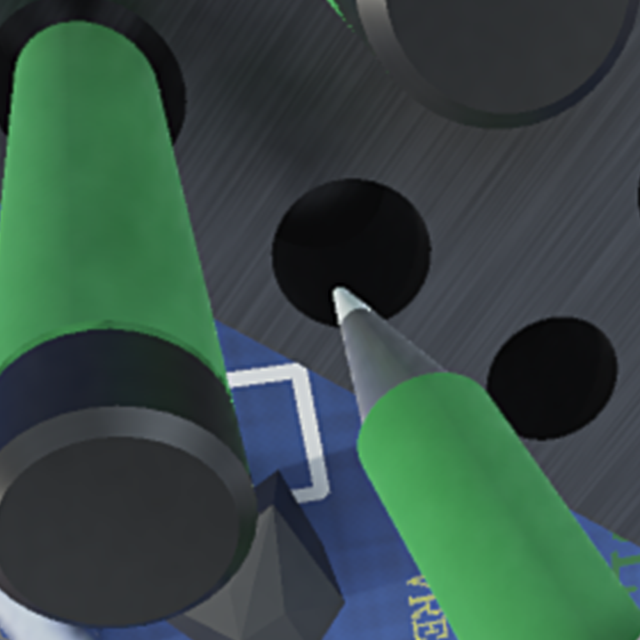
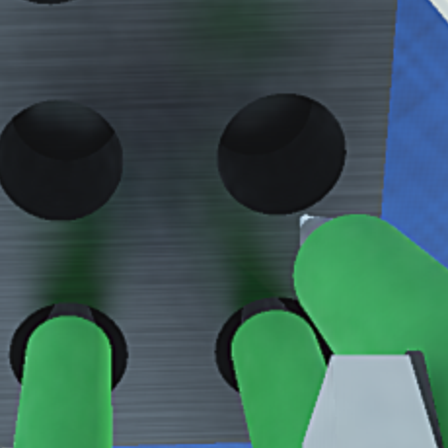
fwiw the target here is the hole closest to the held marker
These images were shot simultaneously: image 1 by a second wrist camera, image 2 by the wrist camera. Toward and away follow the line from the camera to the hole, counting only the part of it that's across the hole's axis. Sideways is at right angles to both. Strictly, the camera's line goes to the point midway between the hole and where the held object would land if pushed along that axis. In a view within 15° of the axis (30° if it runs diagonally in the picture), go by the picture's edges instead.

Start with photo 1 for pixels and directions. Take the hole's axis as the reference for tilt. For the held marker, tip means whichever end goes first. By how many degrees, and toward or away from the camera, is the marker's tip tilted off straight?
9 degrees, toward the camera.

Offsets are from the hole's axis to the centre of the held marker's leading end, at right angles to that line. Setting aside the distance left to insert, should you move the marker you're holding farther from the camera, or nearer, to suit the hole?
Farther

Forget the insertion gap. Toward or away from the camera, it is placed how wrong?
Too much toward the camera

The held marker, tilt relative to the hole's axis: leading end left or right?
Left
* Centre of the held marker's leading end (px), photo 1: [339, 293]
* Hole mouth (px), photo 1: [353, 256]
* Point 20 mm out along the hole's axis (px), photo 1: [391, 330]
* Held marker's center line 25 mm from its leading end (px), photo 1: [426, 432]
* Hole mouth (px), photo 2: [281, 155]
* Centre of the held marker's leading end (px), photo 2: [304, 220]
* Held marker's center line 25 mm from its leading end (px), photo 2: [353, 272]
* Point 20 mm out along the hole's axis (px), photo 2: [307, 210]
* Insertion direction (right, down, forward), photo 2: [0.00, -0.38, 0.92]
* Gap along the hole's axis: 13.6 mm
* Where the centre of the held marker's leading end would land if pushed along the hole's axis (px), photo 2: [287, 182]
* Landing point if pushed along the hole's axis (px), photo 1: [318, 244]

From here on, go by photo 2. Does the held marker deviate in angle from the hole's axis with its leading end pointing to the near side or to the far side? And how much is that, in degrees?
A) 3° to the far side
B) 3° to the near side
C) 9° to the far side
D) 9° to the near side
C

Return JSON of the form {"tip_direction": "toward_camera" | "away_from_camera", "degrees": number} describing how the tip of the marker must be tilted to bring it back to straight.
{"tip_direction": "toward_camera", "degrees": 9}

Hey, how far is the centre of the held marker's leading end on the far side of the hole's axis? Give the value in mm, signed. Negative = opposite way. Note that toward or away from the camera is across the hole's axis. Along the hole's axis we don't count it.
4.1

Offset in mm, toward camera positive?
-4.1 mm
